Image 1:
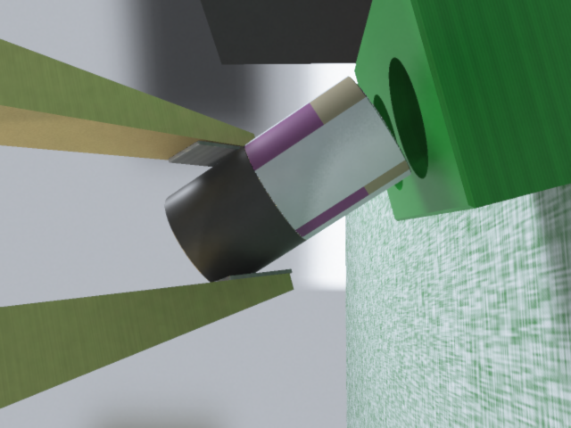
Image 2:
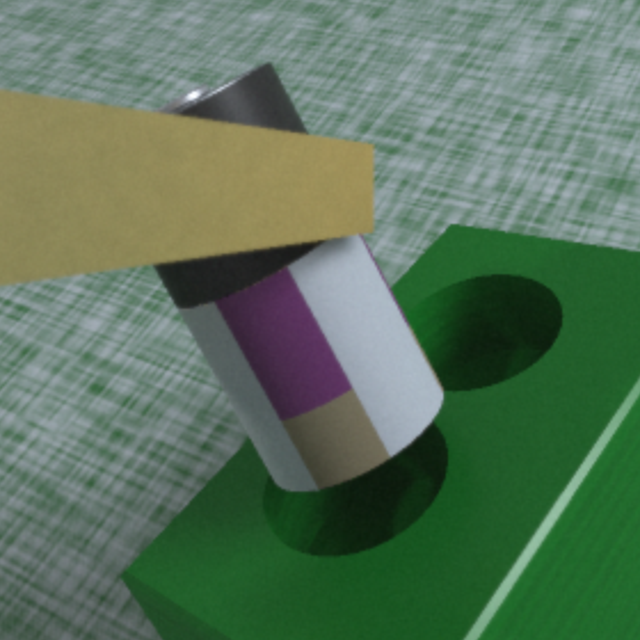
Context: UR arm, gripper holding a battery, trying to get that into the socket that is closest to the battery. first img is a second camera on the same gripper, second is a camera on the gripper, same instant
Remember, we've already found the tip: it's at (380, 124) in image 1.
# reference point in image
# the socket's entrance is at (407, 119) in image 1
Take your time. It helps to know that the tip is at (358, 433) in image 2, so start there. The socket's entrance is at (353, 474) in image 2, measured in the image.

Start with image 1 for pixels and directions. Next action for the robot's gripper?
Tilt the battery's tail end 18° toward the top of the picture and 4° nearer to the camera, pivoting on its tip. Shift the battery 3.1 mm nearer to the camera. Then slide it straight in.
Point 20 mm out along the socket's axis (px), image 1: (318, 143)
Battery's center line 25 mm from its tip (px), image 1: (286, 185)
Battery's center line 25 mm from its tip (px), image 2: (272, 274)
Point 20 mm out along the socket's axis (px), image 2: (302, 366)
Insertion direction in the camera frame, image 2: [0.35, 0.82, 0.45]
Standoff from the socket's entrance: 5.4 mm
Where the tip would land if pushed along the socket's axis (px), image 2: (371, 460)
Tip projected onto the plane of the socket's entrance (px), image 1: (403, 118)
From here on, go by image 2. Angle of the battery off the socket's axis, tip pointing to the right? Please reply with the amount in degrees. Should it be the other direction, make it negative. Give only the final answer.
3
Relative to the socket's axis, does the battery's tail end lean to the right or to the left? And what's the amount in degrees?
3° left
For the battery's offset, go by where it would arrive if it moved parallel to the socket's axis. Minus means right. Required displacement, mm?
3.0 mm
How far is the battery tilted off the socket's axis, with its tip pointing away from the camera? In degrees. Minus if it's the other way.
-19
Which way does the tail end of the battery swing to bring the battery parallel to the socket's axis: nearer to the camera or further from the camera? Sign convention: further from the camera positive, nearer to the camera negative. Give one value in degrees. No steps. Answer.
-19
